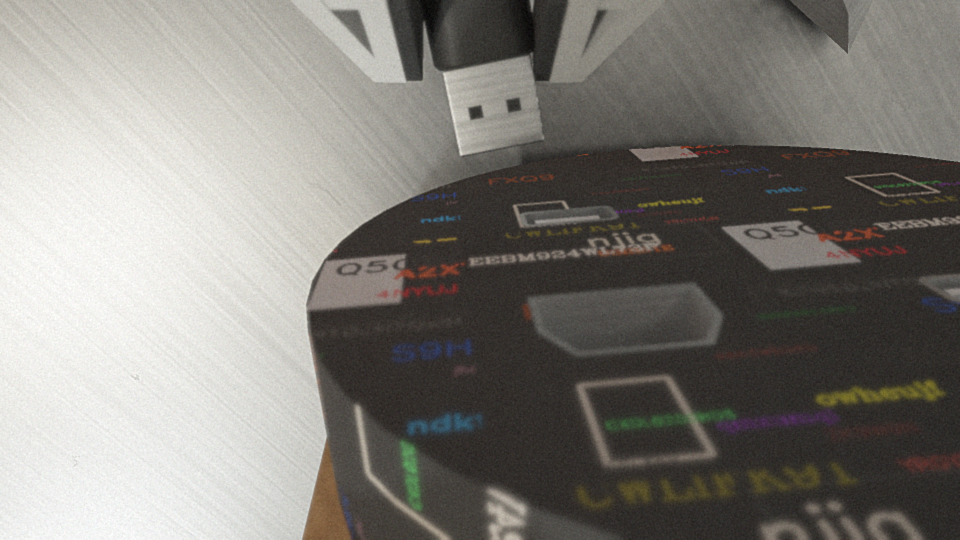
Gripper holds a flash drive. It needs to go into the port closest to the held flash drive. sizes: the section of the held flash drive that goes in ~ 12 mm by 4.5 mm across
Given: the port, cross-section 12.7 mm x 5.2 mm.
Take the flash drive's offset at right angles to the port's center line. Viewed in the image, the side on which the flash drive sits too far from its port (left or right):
Left
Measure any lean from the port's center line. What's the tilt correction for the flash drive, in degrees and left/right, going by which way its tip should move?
7° left
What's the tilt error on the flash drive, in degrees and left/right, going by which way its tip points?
7° right
